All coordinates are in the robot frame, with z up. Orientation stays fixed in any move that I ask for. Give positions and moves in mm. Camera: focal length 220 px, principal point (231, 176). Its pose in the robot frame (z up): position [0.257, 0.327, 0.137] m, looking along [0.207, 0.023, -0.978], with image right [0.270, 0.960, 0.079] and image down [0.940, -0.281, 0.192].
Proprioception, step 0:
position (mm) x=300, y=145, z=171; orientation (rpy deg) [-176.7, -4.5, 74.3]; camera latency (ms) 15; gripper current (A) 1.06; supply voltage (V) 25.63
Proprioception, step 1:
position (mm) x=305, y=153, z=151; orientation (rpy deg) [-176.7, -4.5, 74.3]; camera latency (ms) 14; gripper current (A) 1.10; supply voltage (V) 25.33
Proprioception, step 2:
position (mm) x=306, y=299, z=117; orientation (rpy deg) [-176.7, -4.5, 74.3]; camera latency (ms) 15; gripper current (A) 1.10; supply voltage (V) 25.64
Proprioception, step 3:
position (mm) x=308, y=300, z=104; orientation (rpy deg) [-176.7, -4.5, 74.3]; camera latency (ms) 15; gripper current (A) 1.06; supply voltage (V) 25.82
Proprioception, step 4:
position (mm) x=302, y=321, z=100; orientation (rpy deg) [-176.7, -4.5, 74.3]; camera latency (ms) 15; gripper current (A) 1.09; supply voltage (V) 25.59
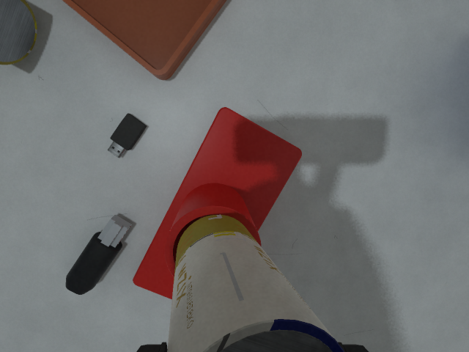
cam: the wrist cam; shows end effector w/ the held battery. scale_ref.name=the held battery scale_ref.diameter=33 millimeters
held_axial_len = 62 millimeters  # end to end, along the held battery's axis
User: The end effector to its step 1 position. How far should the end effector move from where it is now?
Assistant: x=3, y=-168, z=51
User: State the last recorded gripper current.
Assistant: 1.09 A
